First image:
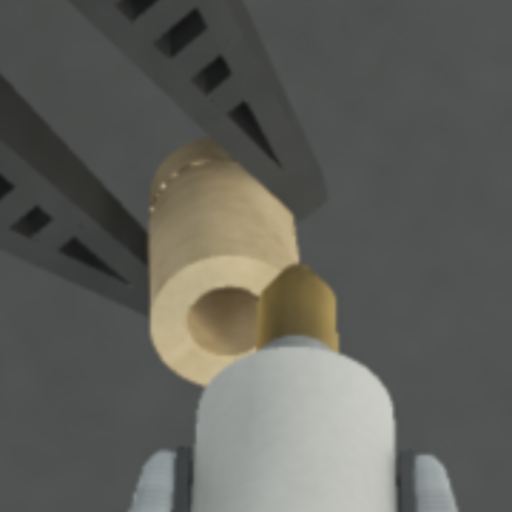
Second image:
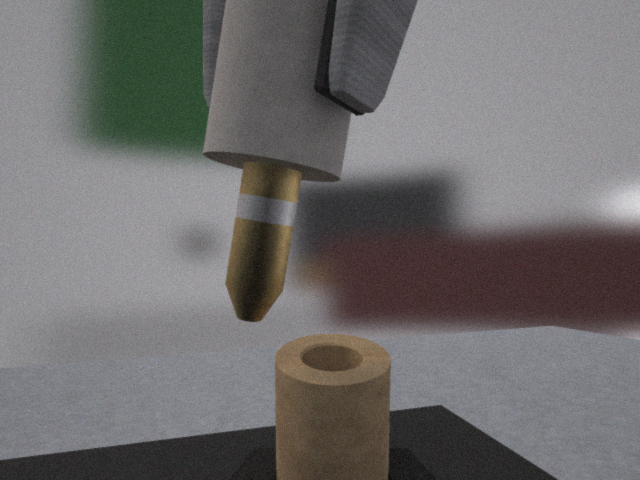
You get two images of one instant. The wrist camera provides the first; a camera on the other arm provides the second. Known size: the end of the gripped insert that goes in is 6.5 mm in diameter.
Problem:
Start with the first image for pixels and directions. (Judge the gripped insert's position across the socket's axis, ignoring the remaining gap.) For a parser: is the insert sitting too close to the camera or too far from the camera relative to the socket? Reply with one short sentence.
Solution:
It is too close to the camera.

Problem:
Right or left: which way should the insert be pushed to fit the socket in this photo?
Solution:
It should be pushed to the left.

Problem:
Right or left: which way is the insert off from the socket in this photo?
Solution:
It's off to the right.

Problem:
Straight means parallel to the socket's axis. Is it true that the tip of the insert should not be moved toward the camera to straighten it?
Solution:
Yes

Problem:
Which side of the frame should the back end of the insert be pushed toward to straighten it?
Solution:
Right

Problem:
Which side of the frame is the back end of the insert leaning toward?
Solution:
Left

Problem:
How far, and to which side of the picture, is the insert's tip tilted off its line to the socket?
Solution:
5° to the right
